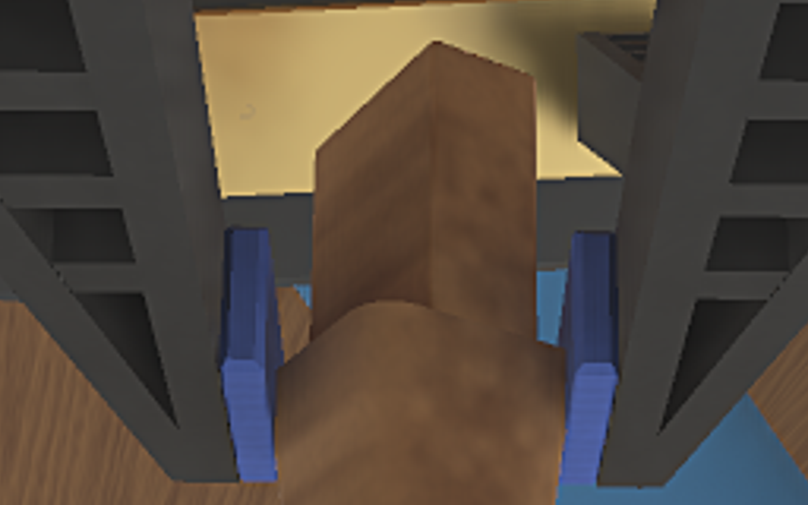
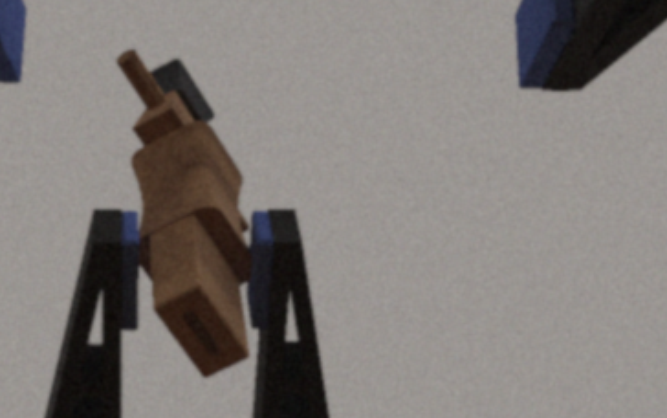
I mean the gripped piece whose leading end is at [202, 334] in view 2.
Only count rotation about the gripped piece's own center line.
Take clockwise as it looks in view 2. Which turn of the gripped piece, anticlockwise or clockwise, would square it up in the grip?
clockwise
